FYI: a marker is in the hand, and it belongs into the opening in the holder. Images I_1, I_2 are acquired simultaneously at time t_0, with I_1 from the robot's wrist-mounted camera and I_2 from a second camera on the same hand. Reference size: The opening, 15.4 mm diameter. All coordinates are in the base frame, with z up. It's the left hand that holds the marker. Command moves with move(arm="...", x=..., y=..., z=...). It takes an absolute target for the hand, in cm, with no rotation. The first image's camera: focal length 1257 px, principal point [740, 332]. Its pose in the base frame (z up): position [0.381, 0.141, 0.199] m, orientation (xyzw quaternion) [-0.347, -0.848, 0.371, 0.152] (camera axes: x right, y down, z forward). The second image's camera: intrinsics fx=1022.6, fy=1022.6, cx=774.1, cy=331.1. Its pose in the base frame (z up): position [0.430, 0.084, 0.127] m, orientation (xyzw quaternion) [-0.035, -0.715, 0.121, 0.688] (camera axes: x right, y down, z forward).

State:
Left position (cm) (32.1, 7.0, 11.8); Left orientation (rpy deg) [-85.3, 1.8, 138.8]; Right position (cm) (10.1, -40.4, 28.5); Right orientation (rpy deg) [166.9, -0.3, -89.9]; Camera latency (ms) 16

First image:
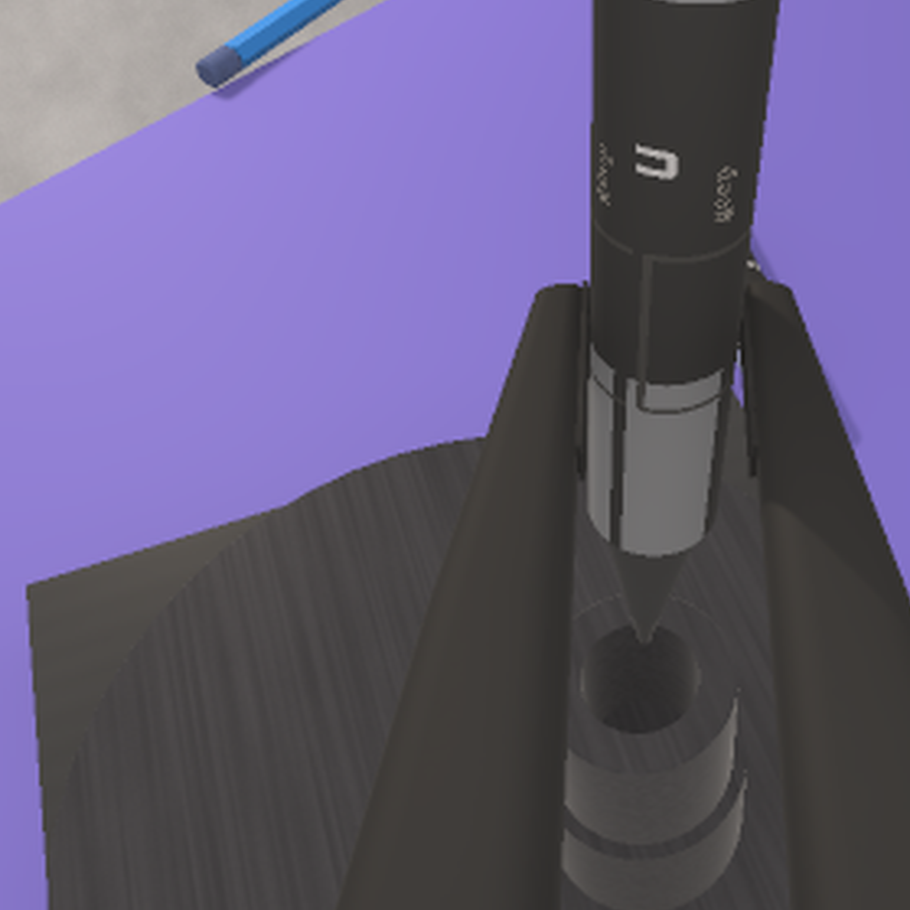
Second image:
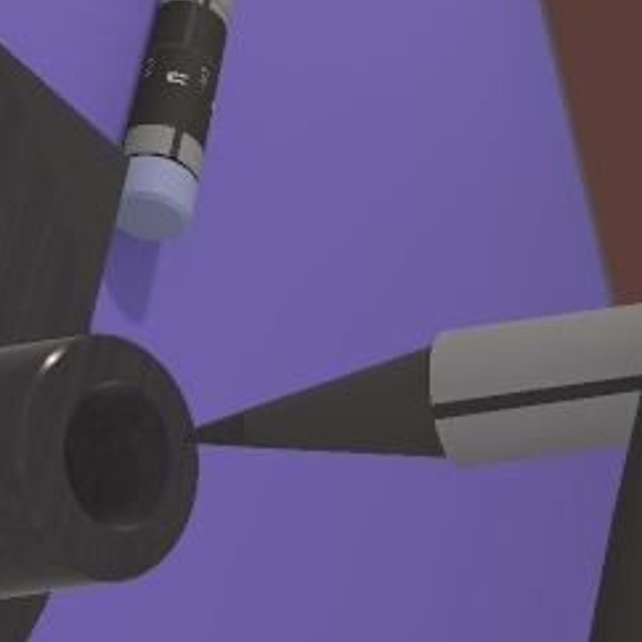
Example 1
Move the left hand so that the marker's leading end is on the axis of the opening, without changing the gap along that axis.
move(arm="left", x=32.3, y=7.1, z=11.8)
